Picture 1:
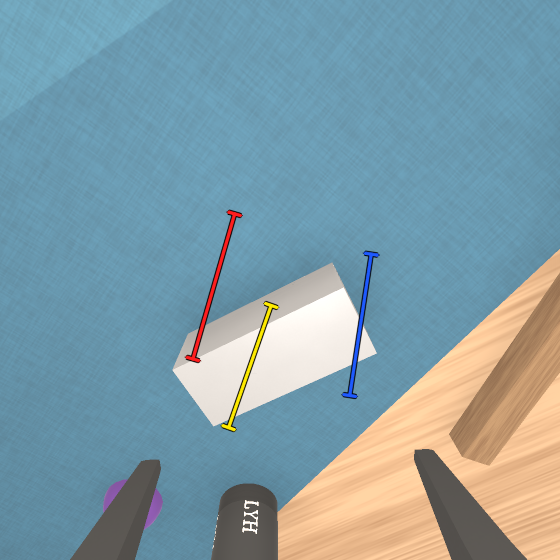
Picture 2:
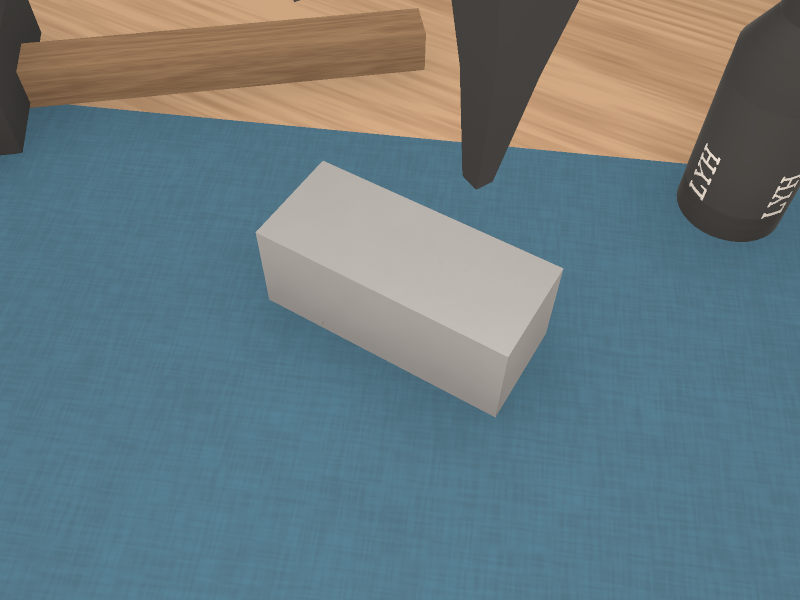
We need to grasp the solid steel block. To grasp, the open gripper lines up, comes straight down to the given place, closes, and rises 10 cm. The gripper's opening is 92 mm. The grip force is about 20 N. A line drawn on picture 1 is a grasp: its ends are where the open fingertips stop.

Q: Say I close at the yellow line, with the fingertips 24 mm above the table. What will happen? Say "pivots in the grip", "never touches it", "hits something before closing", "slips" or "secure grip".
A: hits something before closing
